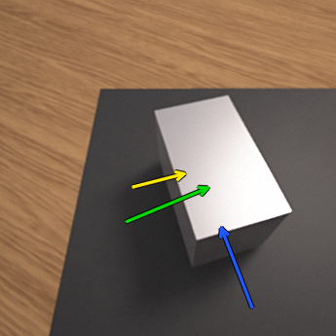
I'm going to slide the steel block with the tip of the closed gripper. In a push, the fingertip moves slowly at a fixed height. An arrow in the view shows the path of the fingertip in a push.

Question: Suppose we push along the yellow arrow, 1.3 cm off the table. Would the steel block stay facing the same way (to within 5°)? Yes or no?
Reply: No
